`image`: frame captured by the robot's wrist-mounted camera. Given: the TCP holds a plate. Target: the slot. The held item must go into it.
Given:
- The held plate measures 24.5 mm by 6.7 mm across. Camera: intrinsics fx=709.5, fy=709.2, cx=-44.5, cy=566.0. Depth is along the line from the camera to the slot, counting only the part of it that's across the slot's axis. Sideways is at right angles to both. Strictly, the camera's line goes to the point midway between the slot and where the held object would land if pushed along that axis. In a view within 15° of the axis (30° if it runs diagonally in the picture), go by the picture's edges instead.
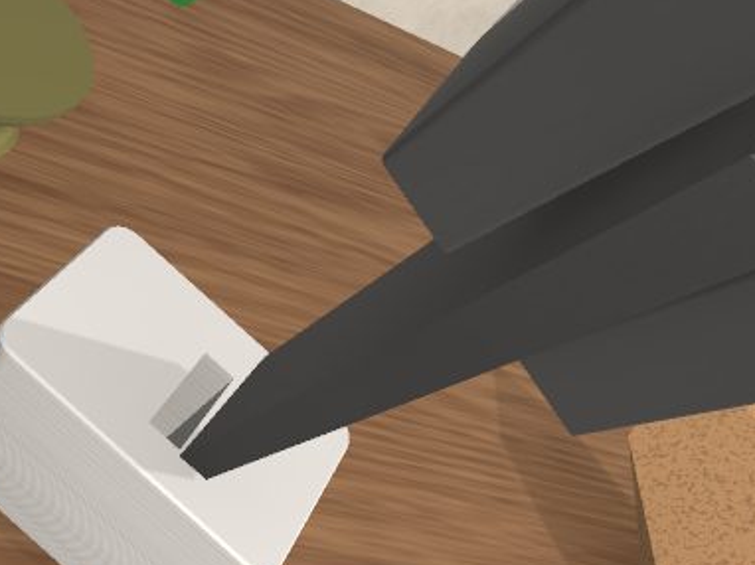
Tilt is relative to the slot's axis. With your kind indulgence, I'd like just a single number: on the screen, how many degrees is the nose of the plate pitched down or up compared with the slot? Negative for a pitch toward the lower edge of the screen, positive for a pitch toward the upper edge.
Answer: +4°
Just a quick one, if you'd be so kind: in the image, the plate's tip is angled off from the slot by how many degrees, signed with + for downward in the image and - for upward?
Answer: -4°
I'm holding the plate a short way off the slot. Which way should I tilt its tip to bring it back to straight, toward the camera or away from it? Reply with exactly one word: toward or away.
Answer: toward
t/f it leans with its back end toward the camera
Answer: true
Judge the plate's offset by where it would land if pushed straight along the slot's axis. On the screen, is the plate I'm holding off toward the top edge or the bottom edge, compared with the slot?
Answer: bottom
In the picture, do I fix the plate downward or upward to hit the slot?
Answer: Fix it upward in the picture.
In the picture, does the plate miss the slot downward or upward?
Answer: It misses downward in the picture.
